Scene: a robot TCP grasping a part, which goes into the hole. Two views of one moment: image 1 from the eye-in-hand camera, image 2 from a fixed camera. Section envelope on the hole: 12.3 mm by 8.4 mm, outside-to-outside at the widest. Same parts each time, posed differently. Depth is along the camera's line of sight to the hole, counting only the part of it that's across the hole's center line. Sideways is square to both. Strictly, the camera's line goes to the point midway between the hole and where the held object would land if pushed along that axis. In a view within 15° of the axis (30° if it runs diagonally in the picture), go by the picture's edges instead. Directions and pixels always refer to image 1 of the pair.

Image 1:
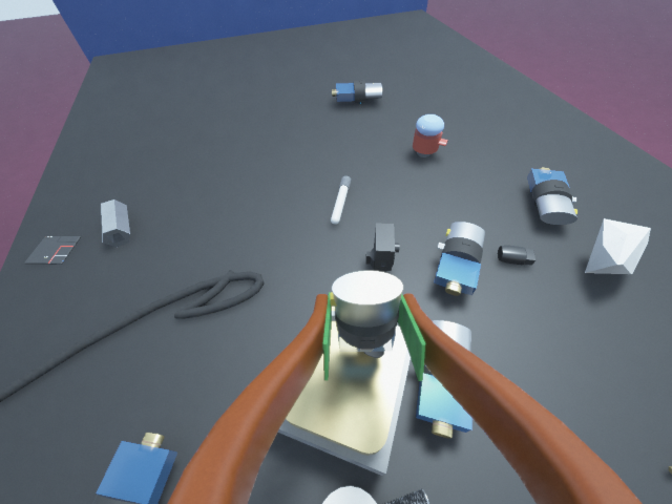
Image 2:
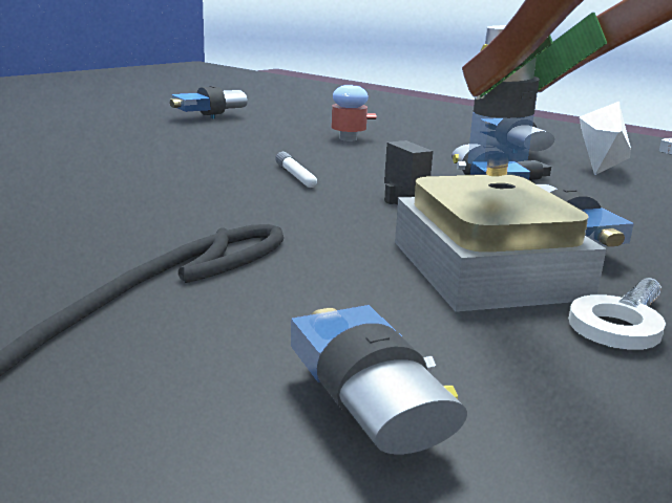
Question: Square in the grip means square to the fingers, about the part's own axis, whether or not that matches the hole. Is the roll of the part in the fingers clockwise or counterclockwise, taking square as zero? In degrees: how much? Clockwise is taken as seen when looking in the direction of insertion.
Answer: 0°
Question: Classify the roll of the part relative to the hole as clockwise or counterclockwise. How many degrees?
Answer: 19° counterclockwise
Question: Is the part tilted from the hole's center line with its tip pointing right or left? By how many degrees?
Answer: 2° right
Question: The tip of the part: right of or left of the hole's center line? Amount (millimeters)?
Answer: 5.1 mm left
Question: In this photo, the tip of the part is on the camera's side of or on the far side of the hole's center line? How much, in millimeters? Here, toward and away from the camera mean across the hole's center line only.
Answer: 1.7 mm to the camera's side
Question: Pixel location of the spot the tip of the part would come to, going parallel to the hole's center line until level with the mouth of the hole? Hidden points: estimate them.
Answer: x=364, y=350

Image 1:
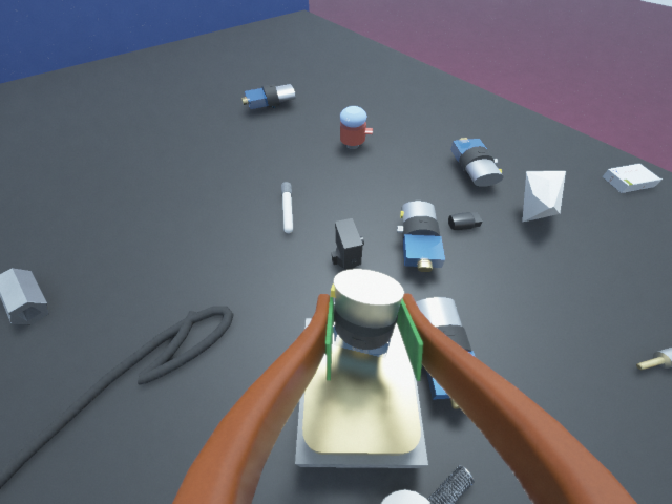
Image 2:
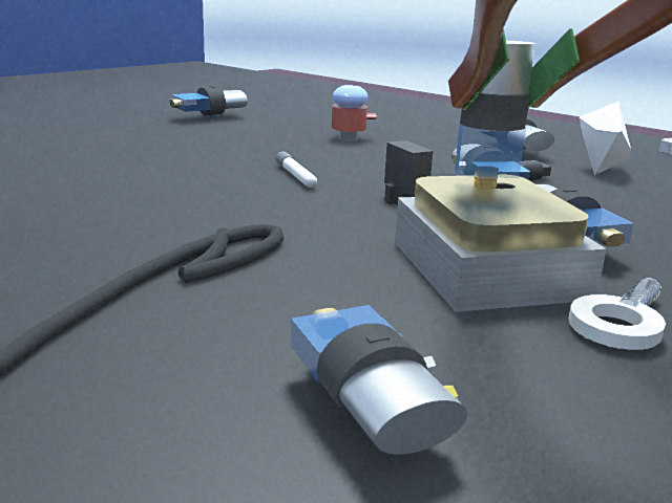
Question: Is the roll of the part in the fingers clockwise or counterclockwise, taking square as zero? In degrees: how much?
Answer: 14° clockwise
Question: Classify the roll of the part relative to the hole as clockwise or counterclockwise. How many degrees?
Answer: 14° clockwise
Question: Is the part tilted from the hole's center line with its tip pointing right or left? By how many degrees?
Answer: 0°
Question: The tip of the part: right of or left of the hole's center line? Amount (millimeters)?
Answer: 8.9 mm left
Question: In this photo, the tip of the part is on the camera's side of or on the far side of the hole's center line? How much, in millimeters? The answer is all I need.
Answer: 2.4 mm to the camera's side
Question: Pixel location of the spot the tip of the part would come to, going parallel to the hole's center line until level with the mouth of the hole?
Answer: x=361, y=347

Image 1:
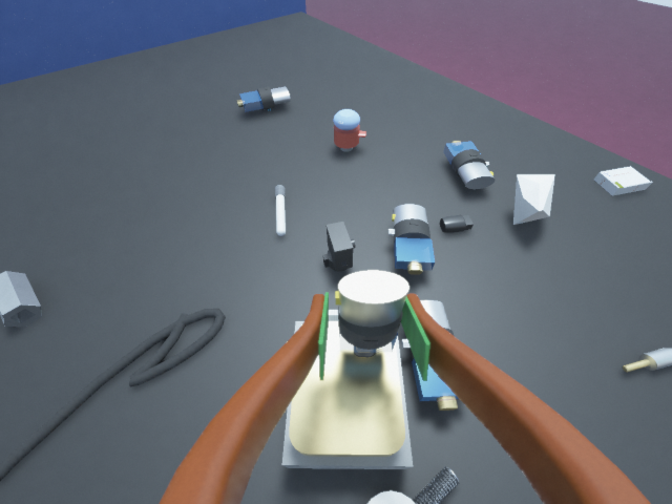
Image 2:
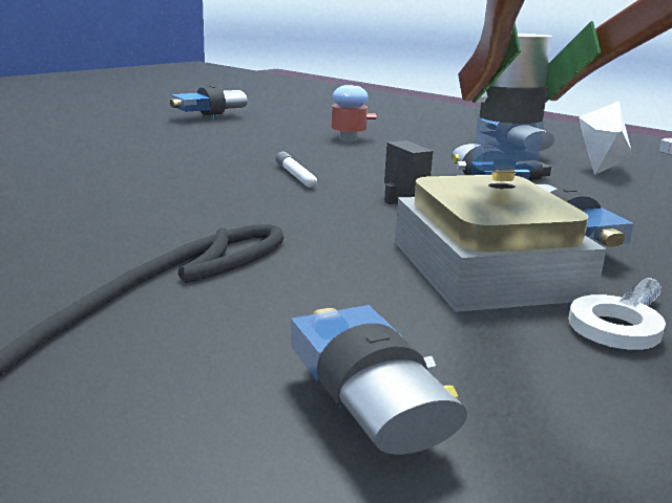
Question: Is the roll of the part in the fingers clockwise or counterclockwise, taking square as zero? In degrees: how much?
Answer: 0°
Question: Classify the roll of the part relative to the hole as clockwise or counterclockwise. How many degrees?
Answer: 0°
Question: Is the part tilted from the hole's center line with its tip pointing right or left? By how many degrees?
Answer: 0°
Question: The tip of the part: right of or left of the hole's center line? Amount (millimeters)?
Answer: 0.0 mm
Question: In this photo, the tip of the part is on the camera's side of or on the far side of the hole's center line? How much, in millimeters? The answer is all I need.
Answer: 0.0 mm
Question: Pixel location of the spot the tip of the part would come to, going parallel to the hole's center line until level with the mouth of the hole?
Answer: x=364, y=349

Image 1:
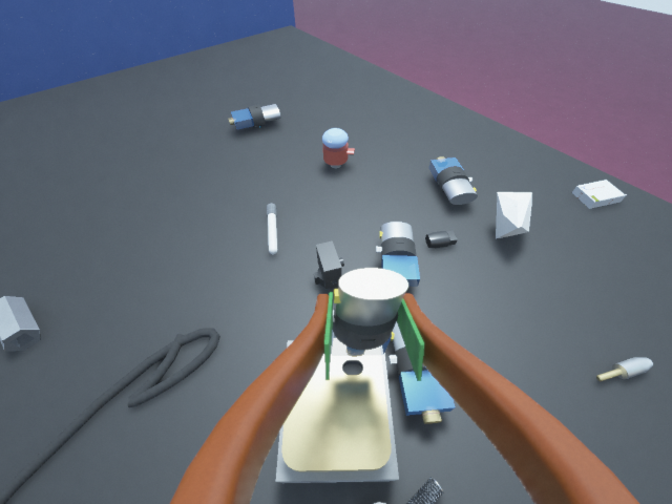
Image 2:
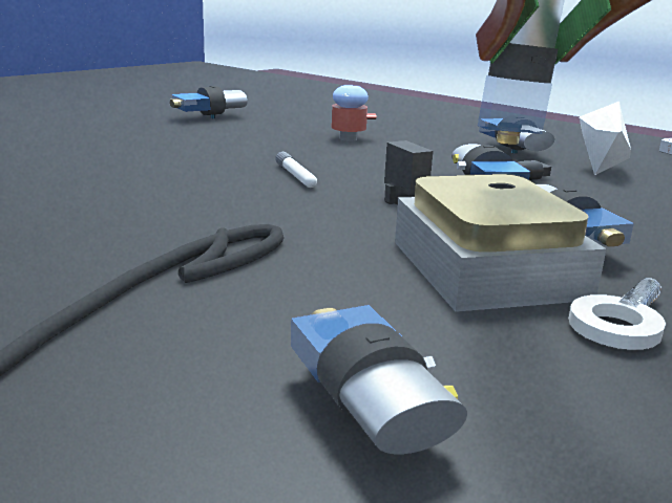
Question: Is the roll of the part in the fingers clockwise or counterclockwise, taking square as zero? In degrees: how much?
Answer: 3° counterclockwise
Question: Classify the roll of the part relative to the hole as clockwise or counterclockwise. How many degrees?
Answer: 2° counterclockwise
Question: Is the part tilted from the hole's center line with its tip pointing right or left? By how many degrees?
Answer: 5° left
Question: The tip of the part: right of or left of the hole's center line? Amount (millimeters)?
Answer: 0.8 mm right
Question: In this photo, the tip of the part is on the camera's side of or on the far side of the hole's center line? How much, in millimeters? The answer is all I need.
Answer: 2.7 mm to the far side
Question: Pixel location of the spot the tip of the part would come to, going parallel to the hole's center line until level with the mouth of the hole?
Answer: x=354, y=363

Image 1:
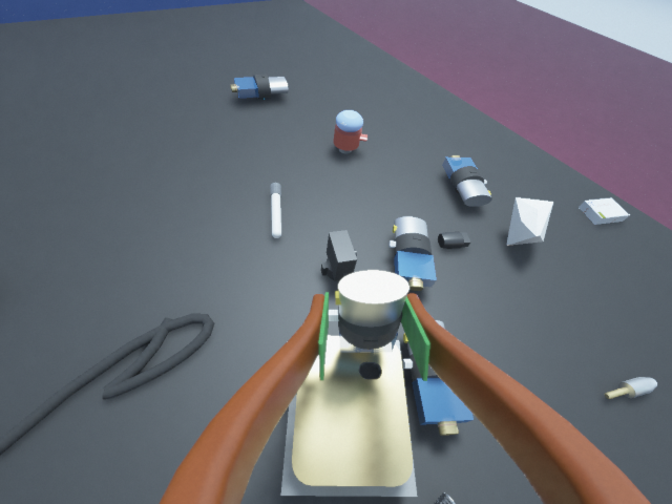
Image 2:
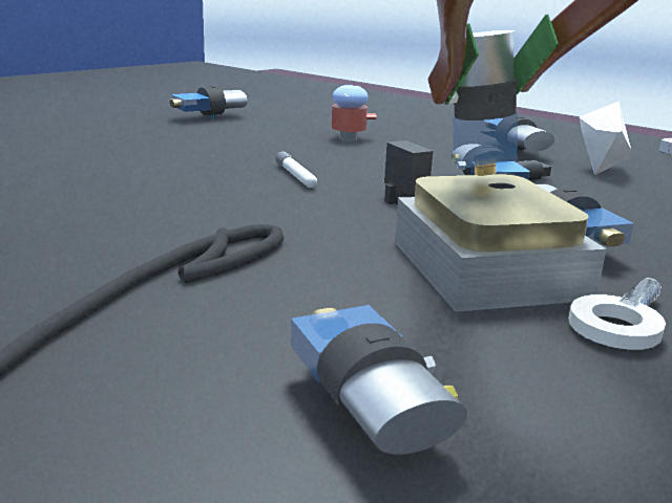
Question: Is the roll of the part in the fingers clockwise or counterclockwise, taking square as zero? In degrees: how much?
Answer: 0°
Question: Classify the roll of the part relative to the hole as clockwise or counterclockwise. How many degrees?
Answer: 0°
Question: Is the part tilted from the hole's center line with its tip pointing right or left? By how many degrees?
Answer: 7° right
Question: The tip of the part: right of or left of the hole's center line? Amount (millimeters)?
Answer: 9.3 mm left
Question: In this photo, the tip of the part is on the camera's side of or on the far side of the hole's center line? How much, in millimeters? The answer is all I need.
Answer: 8.6 mm to the far side
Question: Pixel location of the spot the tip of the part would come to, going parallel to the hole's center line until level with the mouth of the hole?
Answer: x=364, y=348

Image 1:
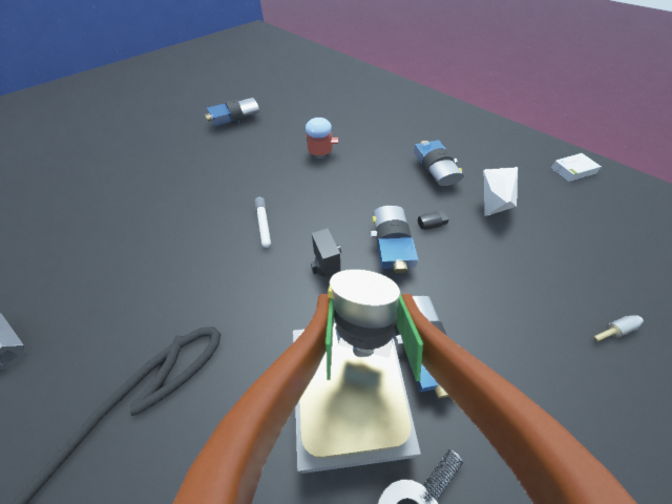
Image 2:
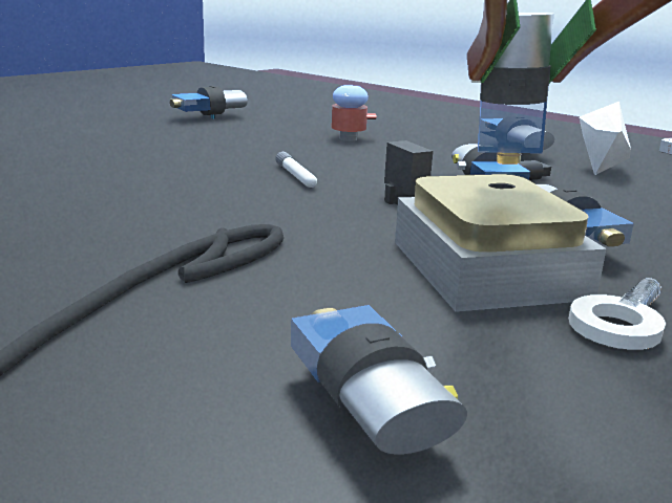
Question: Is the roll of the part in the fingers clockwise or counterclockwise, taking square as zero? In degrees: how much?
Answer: 16° clockwise
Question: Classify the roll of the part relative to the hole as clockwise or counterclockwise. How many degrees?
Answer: 23° clockwise
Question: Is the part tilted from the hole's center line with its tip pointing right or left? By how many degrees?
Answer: 4° right
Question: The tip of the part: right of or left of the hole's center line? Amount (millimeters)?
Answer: 1.1 mm right
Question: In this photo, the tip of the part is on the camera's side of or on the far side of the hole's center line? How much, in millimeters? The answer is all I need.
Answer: 2.6 mm to the camera's side
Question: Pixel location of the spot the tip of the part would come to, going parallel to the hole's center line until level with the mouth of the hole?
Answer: x=364, y=354
